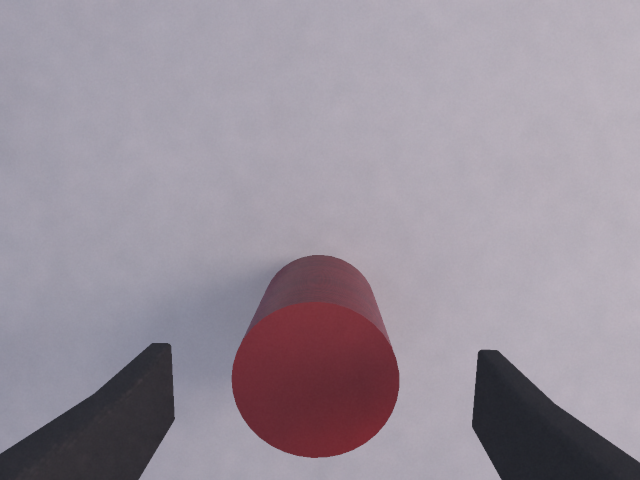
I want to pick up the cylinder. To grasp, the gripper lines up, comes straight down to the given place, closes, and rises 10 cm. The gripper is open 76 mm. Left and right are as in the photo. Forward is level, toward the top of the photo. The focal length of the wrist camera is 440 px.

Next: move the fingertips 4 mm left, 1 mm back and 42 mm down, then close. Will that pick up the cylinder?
Yes

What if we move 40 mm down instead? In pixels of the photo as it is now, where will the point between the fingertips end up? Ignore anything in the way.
[324, 327]

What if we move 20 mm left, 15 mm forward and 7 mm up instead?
[237, 342]

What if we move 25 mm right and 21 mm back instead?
[418, 463]

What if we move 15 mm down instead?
[323, 360]

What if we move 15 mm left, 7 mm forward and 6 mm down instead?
[264, 350]

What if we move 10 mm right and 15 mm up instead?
[370, 420]

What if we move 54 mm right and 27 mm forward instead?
[547, 284]
